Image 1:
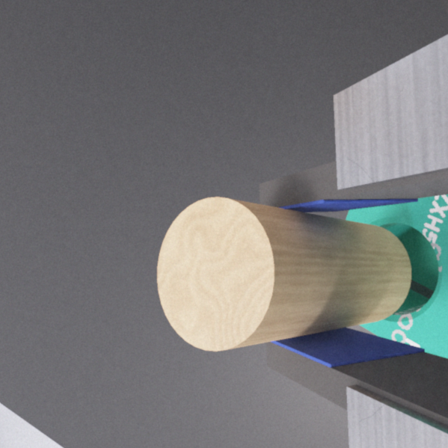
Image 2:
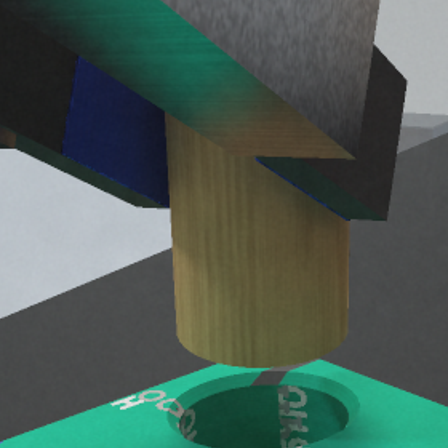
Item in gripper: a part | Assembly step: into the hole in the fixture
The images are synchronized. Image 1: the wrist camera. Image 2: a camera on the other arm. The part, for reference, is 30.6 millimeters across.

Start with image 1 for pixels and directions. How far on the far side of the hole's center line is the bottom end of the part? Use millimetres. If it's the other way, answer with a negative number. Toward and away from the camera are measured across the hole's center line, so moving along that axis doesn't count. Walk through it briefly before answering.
Image 1: tip at [364, 273], hole at [392, 269]
Image 2: tip at [261, 327], hole at [262, 408]
Let g be the gap along the axis, d the offset away from image 1's camera, and s the offset downward in image 1
s ≈ -0.3 mm
In image 1 it looks 8.5 mm out along the axis: 0.45 g + 0.89 d = 8.5
In image 2 it looks 14.4 mm out along the axis: 0.91 g + 0.39 d + 0.13 s = 14.4
Solving: g = 15.0 mm, d = 2.0 mm
So: 2.0
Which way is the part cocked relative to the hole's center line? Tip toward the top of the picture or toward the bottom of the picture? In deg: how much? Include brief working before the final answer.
Tip at [364, 273]
50 mm back along its center line: [272, 273]
If it were straight, that would be at [260, 290]
The difference has a component of 15.1 px toward the top of the picture
At about 4.27 px/mm, that's 15.1 / 4.27 = 3.5 mm
Its rear end leans asin(3.5 / 50) = 4° that way, so its tip points toward the bottom of the picture
So: down, 4°
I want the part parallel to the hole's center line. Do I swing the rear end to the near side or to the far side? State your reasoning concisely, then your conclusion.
If it were straight, the part would be seen about 30° from end-on
It's seen about 25° from end-on
Its rear end leans 30 - 25 = 5° to the near side, so its tip points to the far side
So: far side
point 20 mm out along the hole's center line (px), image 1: [362, 274]
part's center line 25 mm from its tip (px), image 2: [259, 195]
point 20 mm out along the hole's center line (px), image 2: [255, 304]
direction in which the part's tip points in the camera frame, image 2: [0.05, 0.89, 0.44]
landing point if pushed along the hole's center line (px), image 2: [266, 404]
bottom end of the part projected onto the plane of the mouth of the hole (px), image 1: [387, 269]
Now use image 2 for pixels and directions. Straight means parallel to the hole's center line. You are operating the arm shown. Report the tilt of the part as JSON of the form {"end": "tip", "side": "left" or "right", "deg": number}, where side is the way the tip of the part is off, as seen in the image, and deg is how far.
{"end": "tip", "side": "left", "deg": 2}
